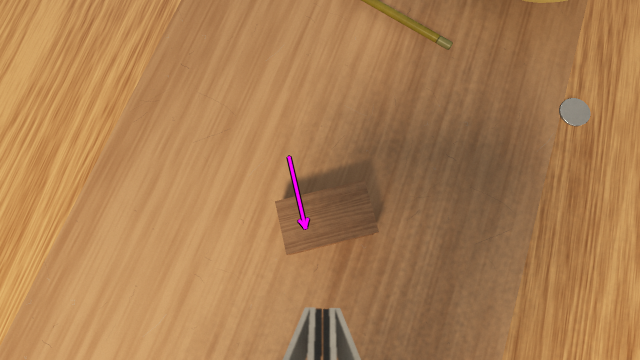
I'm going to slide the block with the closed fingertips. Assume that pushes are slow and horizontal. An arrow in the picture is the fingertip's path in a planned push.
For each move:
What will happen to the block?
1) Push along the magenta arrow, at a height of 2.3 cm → It slides, and turns counterclockwise by about 50° (seen from above).
